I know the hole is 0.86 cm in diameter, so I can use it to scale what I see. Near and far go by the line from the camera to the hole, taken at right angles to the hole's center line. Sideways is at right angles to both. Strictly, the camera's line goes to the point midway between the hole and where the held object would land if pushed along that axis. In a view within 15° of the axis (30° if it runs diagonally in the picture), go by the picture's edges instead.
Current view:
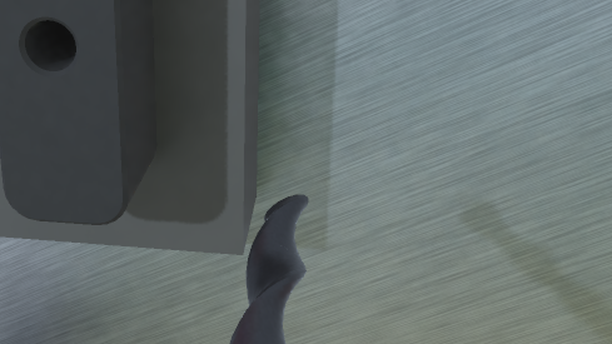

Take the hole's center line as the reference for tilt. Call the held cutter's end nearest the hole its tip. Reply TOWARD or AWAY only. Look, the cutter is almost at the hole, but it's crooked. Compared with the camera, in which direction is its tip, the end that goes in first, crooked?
TOWARD
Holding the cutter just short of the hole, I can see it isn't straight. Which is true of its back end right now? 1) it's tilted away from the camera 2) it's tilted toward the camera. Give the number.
1
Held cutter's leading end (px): (286, 209)
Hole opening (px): (48, 47)
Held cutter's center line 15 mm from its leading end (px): (276, 266)
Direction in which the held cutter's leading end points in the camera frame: [0.15, -0.36, 0.92]
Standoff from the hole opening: 11 mm
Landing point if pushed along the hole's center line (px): (290, 176)
